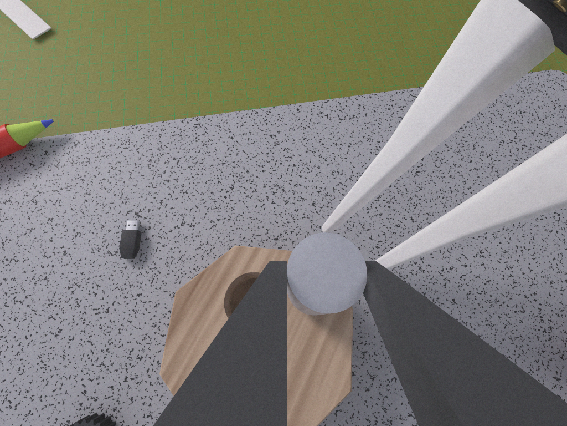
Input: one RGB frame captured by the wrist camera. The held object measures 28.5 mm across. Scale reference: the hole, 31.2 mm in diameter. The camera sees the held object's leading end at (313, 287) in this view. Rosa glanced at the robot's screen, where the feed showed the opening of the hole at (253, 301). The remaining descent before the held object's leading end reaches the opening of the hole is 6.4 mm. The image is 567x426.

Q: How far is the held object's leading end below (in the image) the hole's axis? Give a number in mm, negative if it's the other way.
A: -6.9
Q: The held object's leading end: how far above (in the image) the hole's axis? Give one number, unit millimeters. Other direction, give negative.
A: 6.9
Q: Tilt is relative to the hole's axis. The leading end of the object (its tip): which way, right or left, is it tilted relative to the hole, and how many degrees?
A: Right, 2°
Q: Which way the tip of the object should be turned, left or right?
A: It should be turned to the left.
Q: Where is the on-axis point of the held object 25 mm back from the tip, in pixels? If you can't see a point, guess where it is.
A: (318, 281)
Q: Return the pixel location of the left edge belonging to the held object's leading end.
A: (286, 287)
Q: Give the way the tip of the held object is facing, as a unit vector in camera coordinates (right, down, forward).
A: [0.00, 0.33, 0.95]
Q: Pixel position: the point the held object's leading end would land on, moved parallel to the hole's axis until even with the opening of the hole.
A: (312, 288)
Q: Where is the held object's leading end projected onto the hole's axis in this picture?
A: (252, 300)
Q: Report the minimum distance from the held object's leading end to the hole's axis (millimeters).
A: 33.0
